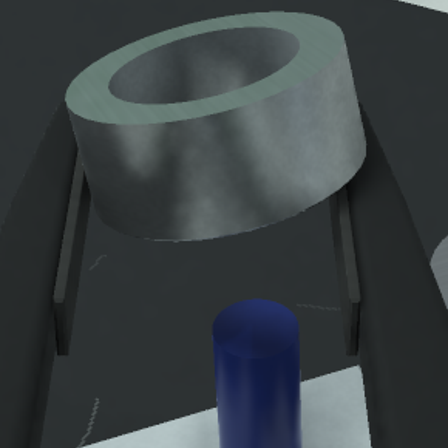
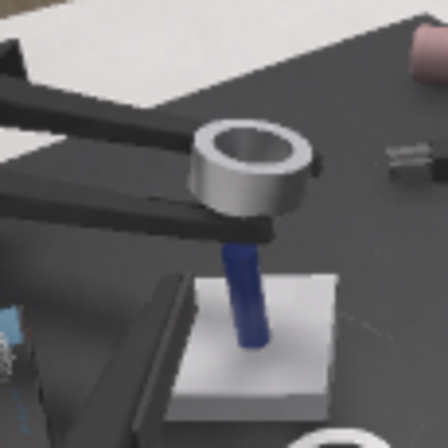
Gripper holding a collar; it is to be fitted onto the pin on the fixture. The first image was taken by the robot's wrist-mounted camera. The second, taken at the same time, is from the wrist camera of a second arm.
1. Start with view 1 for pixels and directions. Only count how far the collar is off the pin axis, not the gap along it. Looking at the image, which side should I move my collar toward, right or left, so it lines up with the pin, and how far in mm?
Right, 1.9 mm

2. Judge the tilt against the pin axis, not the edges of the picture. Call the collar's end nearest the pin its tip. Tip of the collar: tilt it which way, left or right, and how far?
10° to the left

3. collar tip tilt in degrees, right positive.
10

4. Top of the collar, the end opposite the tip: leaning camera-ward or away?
Away

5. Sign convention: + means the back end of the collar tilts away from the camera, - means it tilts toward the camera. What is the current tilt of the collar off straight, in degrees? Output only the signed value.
+11

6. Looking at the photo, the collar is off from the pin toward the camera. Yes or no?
No

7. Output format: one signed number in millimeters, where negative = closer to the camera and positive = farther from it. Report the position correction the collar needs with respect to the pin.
-4.0

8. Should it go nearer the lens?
Yes
